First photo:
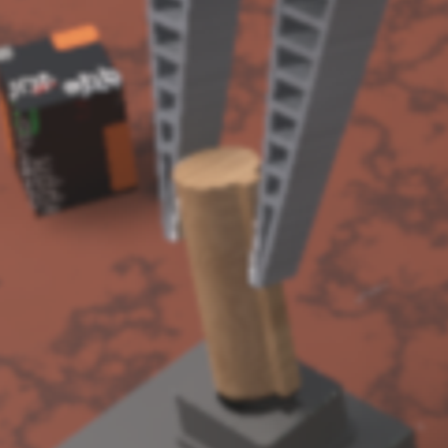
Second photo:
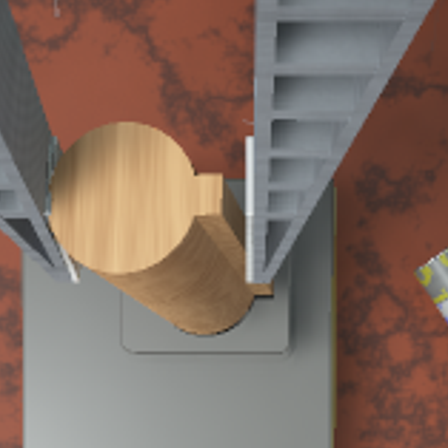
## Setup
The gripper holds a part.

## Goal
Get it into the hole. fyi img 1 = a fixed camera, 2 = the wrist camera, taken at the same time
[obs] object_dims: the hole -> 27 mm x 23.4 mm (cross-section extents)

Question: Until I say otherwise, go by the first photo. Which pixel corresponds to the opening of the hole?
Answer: (257, 387)
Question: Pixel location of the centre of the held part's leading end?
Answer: (255, 375)
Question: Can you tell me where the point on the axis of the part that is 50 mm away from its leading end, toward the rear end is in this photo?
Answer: (225, 215)
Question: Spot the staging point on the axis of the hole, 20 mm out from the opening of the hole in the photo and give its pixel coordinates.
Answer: (248, 332)
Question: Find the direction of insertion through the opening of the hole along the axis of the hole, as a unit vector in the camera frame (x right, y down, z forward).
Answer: [0.08, 0.83, 0.55]
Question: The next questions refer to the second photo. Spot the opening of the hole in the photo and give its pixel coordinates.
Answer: (205, 284)
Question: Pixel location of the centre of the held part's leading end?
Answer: (204, 282)
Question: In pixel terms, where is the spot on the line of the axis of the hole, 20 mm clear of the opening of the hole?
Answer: (201, 274)
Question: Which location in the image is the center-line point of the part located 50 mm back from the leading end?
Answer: (146, 223)
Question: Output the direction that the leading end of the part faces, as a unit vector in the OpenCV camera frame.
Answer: [0.15, 0.06, 0.99]
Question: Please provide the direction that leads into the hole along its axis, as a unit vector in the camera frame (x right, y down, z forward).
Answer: [0.00, -0.03, 1.00]
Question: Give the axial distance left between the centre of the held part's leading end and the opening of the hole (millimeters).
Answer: 4.5 mm
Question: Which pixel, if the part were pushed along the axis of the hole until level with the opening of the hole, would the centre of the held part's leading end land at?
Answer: (205, 284)
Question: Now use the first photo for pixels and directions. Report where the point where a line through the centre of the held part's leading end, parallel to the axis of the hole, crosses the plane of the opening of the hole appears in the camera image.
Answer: (257, 387)
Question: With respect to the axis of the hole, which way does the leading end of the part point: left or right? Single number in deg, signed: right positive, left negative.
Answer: 1
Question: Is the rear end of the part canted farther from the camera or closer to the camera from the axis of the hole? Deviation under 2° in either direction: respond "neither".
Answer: Farther
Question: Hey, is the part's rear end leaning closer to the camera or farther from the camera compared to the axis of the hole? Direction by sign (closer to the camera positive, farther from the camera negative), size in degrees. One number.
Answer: -10
